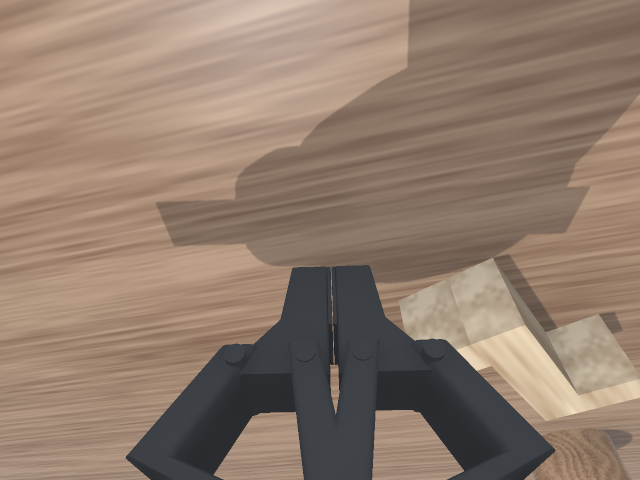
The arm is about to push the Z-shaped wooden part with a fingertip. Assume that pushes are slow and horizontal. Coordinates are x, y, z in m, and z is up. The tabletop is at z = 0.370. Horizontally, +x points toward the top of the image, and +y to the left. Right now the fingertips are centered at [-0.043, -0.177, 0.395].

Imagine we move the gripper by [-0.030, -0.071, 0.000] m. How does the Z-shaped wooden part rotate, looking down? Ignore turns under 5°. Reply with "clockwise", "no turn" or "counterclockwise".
clockwise

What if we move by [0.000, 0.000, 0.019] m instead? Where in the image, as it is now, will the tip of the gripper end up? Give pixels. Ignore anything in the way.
[333, 348]

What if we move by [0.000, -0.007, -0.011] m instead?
[352, 261]

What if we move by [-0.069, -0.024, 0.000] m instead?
[385, 396]

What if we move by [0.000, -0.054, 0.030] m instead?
[568, 392]

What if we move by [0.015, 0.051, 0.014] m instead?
[115, 296]

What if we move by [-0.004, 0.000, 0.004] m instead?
[331, 308]

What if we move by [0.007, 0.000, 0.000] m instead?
[332, 274]
